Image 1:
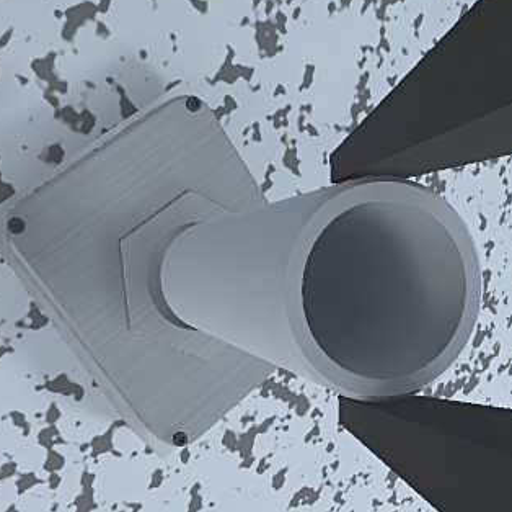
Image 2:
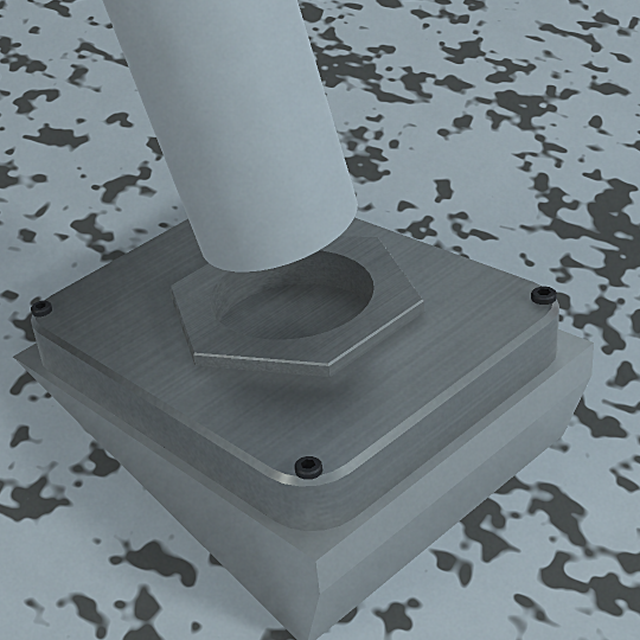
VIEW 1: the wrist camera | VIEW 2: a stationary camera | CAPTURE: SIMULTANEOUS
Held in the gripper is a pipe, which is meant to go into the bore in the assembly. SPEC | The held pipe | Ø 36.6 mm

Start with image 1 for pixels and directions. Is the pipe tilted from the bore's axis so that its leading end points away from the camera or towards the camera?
Away

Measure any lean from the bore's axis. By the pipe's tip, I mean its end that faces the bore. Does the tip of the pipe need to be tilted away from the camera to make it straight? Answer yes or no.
no

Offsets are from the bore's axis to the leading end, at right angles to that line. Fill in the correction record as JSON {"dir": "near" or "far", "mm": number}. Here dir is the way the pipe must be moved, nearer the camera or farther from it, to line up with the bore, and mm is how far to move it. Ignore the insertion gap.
{"dir": "far", "mm": 1.1}

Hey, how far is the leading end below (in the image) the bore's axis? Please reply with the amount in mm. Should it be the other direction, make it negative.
-0.5
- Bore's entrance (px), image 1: (198, 276)
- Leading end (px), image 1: (215, 276)
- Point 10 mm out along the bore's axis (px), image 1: (209, 277)
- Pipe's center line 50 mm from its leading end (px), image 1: (253, 279)
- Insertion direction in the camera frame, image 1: [-0.46, -0.09, 0.88]
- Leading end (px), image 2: (277, 224)
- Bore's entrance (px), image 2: (290, 292)
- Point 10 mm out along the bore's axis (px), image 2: (286, 255)
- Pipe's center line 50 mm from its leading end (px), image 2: (207, 20)
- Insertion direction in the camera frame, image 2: [0.18, 0.81, 0.56]
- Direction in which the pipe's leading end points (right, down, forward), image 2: [0.36, 0.78, 0.51]
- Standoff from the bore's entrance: 18.1 mm
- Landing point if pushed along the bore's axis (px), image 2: (285, 291)
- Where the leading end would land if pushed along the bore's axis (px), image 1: (196, 274)

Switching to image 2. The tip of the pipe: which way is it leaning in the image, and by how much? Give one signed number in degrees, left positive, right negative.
-11°
